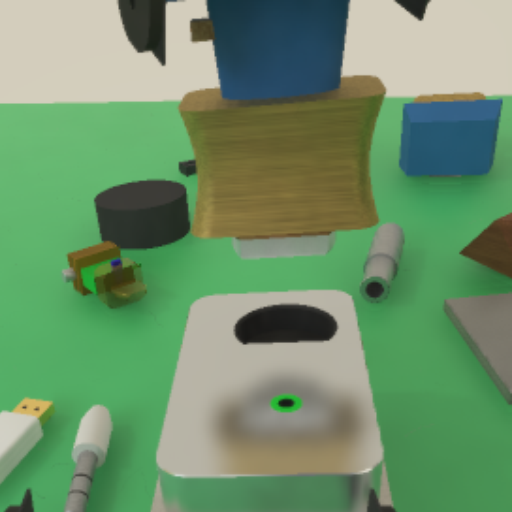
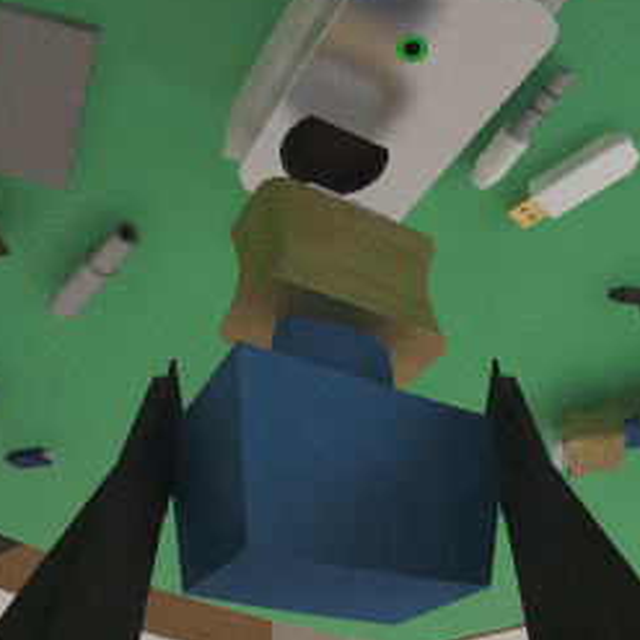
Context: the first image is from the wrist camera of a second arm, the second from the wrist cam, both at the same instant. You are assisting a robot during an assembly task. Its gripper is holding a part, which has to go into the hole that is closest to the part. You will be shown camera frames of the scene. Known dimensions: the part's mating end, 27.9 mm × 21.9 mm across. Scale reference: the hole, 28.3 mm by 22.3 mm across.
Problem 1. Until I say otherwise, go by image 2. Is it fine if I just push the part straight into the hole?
Yes. It's lined up and straight, so push it straight in.
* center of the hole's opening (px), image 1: (285, 327)
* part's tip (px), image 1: (284, 246)
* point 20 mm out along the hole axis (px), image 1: (283, 262)
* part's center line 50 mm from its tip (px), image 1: (278, 37)
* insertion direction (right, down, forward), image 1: [0.09, 0.80, 0.59]
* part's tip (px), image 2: (333, 217)
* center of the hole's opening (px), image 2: (334, 155)
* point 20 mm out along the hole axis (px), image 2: (334, 204)
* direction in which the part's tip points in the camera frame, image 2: [0.00, -0.77, 0.64]
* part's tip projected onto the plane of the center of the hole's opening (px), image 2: (333, 154)
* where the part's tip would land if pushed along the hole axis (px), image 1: (285, 327)
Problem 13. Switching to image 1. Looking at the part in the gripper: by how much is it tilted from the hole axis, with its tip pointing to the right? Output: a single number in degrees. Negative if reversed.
0
